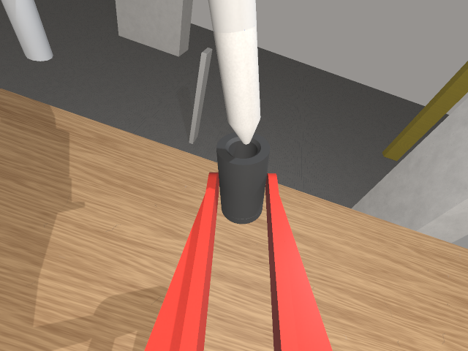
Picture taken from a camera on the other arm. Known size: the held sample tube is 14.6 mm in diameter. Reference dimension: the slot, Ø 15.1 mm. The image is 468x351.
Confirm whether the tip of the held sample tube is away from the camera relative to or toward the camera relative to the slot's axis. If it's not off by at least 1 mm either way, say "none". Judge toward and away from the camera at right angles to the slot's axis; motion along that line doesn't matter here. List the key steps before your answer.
Tip at (246, 142), slot at (243, 146)
Gap along the axis ≈ 5.5 mm
Pushed straight in, it lands at (246, 150)
Its miss has a component of 3.9 px toward the camera
Scale that way ≈ 1.24 px/mm
Offset = 3.9 / 1.24 = 3.1 mm
Answer: toward

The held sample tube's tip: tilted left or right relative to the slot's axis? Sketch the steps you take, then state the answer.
Tip at (246, 142)
50 mm back along its center line: (234, 21)
If it were straight, that would be at (250, 19)
The difference has a component of 16.5 px left
At about 3.03 px/mm, that's 16.5 / 3.03 = 5.4 mm
Its tail end leans asin(5.4 / 50) = 6° that way, so its tip points right
Answer: right

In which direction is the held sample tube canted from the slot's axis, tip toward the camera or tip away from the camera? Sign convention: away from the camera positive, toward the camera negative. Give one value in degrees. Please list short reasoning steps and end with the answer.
If it were straight, the held sample tube would be seen about 53° from end-on
It's seen about 53° from end-on
Its tail end leans 53 - 53 = 0°
Answer: 0
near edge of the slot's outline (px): (242, 156)
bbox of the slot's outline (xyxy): [228, 138, 257, 156]
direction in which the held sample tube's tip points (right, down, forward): [0.12, 0.69, 0.71]
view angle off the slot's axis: 52°
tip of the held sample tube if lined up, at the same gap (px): (243, 138)
